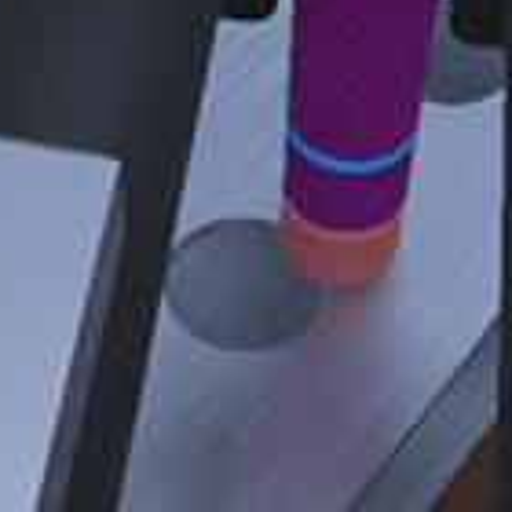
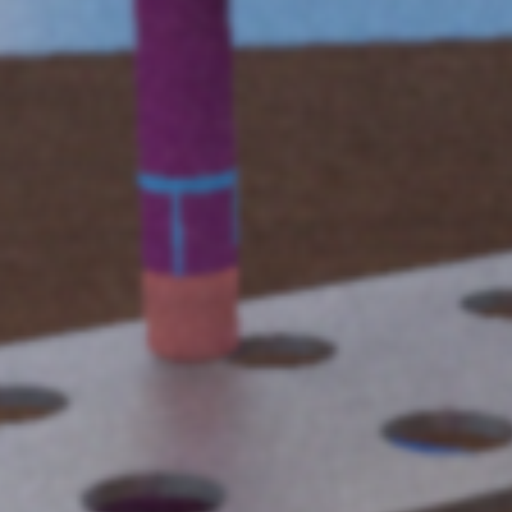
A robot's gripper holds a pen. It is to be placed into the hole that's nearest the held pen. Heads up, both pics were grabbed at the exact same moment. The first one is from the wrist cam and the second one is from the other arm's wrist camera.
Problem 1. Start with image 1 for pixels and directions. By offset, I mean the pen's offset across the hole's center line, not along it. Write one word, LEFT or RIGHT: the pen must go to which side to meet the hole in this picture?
LEFT
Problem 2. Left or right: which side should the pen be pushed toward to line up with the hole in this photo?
left
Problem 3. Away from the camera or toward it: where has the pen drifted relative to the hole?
Away from it
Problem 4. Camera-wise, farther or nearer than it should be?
Farther
